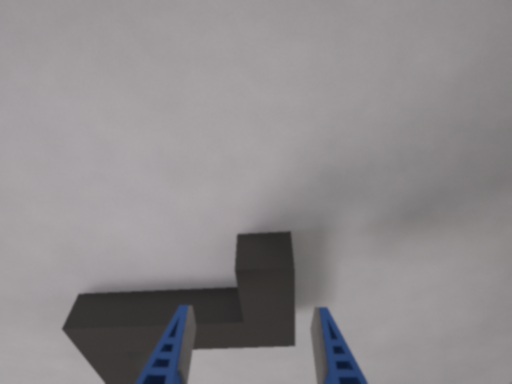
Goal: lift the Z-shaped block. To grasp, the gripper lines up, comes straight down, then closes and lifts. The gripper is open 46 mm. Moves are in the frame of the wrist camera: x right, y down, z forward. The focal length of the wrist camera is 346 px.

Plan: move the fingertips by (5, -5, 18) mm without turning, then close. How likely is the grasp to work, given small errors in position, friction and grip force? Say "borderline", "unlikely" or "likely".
borderline

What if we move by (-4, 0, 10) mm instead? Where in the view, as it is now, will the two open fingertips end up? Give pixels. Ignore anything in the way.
(189, 307) and (299, 309)

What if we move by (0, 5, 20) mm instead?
(202, 311) and (305, 312)

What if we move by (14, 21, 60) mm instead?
(237, 316) and (319, 317)

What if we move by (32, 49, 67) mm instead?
(269, 359) and (348, 360)
